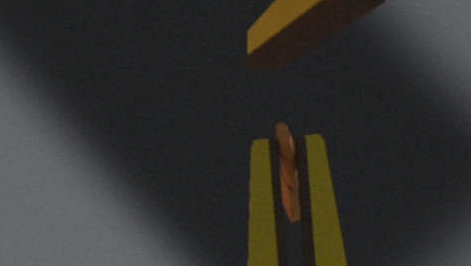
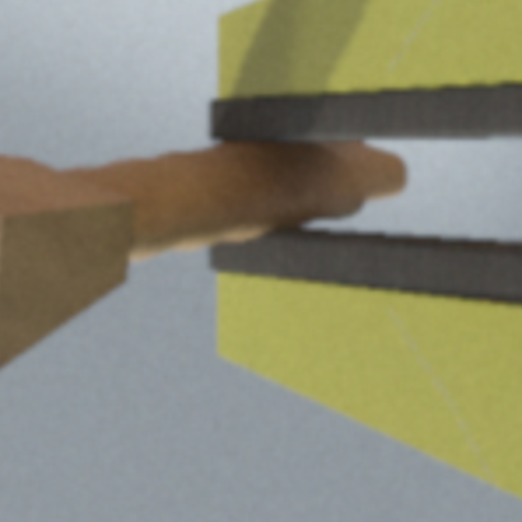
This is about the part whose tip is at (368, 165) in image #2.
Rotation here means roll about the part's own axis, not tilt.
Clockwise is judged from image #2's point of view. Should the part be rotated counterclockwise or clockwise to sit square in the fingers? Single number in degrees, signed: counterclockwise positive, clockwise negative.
15.4

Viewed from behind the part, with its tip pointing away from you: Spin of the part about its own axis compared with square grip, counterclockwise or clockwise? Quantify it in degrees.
Clockwise, 15.4°

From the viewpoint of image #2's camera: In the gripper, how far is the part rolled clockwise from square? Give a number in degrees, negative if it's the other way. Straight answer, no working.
15.4

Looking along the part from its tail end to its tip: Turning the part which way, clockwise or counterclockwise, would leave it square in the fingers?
Counterclockwise
